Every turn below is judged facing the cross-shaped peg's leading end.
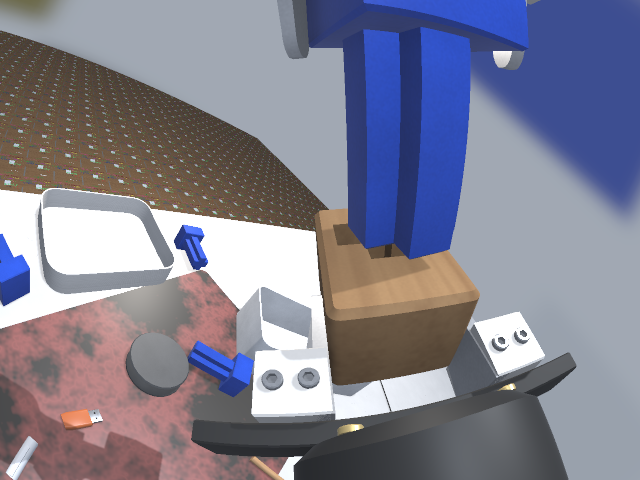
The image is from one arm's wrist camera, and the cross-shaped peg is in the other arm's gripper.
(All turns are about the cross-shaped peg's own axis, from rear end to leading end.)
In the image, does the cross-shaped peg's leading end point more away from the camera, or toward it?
away
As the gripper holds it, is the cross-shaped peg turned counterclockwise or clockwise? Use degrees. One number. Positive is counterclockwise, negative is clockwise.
-26
